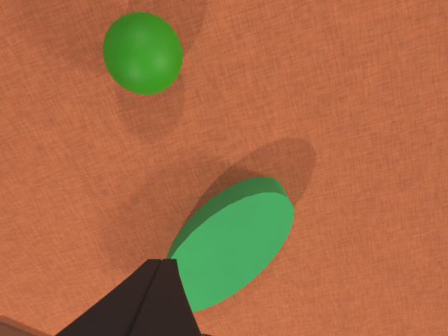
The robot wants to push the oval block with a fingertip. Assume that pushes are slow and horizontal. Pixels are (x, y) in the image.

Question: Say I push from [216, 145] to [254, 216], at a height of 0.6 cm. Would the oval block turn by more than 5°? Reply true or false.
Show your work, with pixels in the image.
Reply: In the image, it goes mostly down.
The center of mass is at [222, 245]. Projected to the push's height, it's at [222, 237].
The push's line passes right of the center of mass.
Pushing down, right of the center of mass, turns it clockwise.
Answer: true
